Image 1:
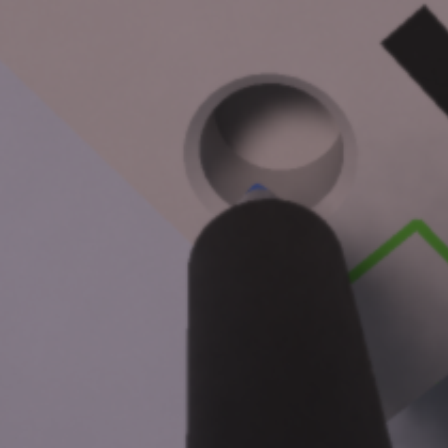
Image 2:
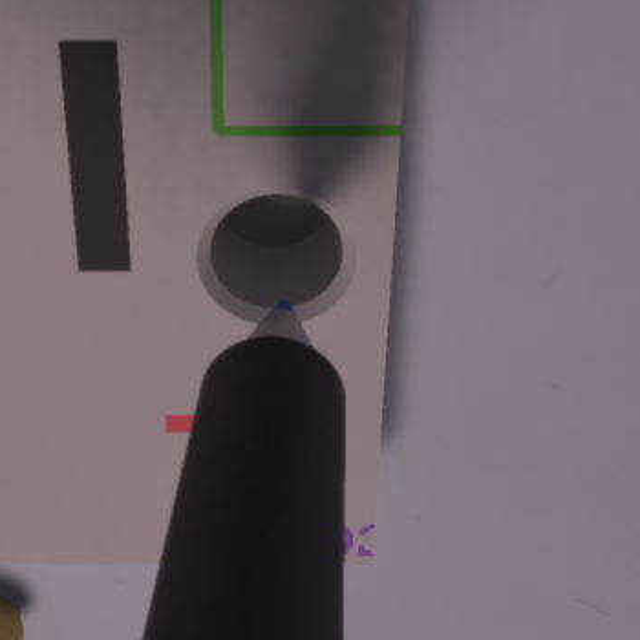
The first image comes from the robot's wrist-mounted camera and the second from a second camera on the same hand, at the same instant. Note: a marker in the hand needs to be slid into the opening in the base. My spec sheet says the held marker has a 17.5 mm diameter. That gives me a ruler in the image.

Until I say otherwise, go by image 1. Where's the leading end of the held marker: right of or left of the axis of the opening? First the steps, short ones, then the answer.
Leading end at (257, 190), opening at (270, 157)
Gap along the axis ≈ 11.7 mm
Pushed straight in, it lands at (263, 158)
Its miss has a component of 7.0 px left
Scale that way ≈ 7.36 px/mm
Offset = 7.0 / 7.36 = 1.0 mm
Answer: Left
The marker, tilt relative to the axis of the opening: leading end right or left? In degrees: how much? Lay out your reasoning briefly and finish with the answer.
Leading end at (257, 190)
50 mm back along its center line: (281, 395)
If it were straight, that would be at (218, 393)
The difference has a component of 62.8 px right
At about 10.86 px/mm, that's 62.8 / 10.86 = 5.8 mm
Its back end leans asin(5.8 / 50) = 7° that way, so its leading end points left
Answer: Left, 7°
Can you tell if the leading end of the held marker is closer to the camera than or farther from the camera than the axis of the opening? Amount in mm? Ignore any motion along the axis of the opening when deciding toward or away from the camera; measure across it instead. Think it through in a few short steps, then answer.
Image 1: leading end at (257, 190), opening at (270, 157)
Image 2: leading end at (284, 305), opening at (276, 259)
Let g be the gap along the axis, d the offset away from image 1's camera, and s the offset to the right in image 1
s ≈ -0.9 mm
In image 1 it looks 4.5 mm out along the axis: 0.36 g + 0.93 d + 0.01 s = 4.5
In image 2 it looks 6.5 mm out along the axis: 0.51 g - 0.49 d - 0.71 s = 6.5
Solving: g = 11.8 mm, d = 0.3 mm
Answer: Farther, 0.3 mm
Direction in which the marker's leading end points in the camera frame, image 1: [-0.13, -0.37, 0.92]
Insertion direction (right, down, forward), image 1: [-0.01, -0.36, 0.93]
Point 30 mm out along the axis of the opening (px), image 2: (280, 383)
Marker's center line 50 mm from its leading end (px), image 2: (254, 548)
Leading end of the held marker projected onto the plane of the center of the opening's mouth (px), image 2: (282, 262)
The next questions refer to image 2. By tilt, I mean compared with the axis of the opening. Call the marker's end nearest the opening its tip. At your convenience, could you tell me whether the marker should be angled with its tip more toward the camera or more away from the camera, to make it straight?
Toward
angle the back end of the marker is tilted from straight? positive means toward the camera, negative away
+5°
